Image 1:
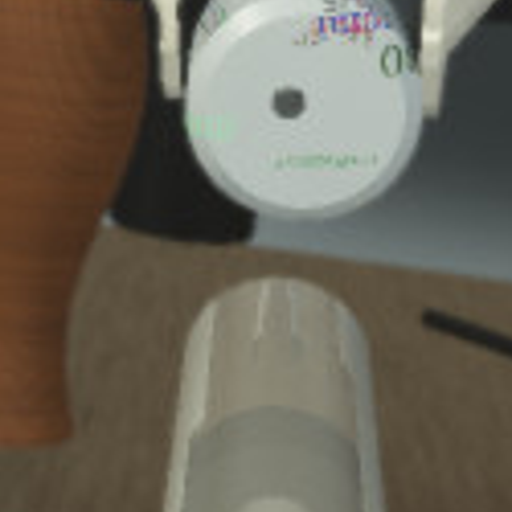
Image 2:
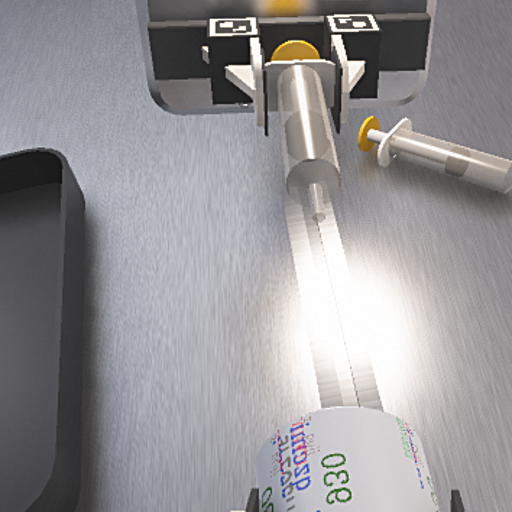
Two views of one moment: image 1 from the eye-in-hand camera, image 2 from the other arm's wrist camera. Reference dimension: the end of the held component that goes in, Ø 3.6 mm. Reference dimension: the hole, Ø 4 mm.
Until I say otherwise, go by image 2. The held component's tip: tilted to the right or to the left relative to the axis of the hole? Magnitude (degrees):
left, 1°

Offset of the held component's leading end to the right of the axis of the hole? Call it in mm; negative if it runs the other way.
2.6

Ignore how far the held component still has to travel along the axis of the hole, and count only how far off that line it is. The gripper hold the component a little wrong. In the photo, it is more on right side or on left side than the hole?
Right side

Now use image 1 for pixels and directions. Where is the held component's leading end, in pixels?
(277, 293)

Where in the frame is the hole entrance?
(288, 103)

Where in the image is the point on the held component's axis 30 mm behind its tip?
(275, 443)

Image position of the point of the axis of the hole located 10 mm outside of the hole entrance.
(290, 125)

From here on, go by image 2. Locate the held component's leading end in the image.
(319, 217)

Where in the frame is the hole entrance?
(348, 447)

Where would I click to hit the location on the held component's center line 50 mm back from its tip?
(304, 121)

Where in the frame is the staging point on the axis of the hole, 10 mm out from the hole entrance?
(340, 403)

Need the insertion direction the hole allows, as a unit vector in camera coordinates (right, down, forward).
[0.09, 0.68, -0.73]

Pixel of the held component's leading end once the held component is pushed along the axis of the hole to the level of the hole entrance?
(363, 441)

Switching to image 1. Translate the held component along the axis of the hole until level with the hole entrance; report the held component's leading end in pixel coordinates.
(267, 92)

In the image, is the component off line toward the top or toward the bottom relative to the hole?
Toward the top

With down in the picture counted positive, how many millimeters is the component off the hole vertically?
-1.2 mm
